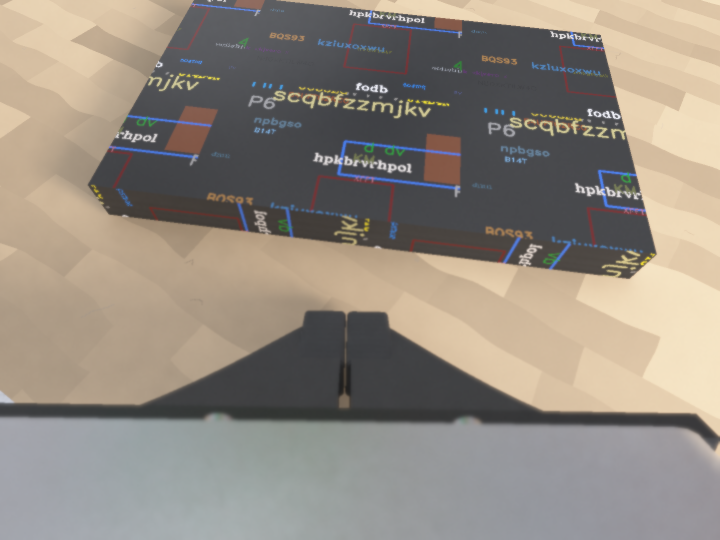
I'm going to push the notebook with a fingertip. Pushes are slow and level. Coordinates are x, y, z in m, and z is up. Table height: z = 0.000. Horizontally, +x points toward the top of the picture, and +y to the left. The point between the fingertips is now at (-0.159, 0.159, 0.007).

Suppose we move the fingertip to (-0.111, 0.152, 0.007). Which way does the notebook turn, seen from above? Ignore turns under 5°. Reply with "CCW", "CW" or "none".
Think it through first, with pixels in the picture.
The push goes from (346, 326) to (371, 180).
In the picture, it goes mostly up.
The center of mass is at (382, 114).
The push's line passes through the center of mass.
Pushing up, through the center of mass, slides it with almost no turn.
Answer: none

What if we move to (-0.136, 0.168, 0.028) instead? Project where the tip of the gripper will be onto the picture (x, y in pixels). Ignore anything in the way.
(307, 194)

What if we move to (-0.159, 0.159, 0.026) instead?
(347, 288)

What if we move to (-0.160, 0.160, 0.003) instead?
(341, 336)

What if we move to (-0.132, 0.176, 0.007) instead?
(285, 235)
